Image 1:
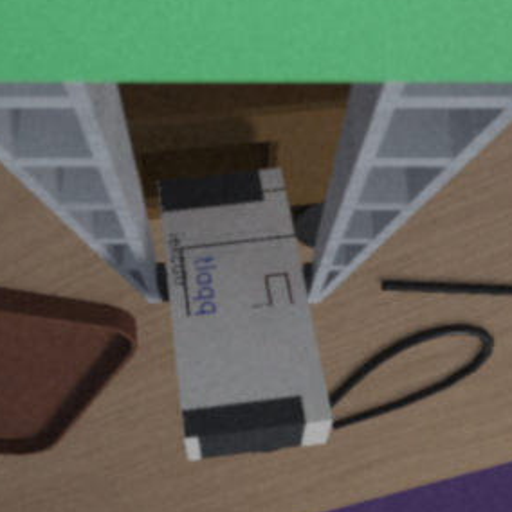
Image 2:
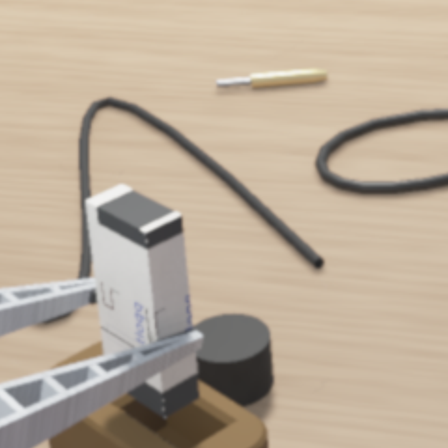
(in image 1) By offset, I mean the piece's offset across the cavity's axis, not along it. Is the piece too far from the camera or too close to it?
Too close to the camera, by 4.4 mm.
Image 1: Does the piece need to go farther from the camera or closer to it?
Farther from the camera, by 4.4 mm.
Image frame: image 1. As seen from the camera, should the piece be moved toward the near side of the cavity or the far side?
far
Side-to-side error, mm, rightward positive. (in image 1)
3.3 mm
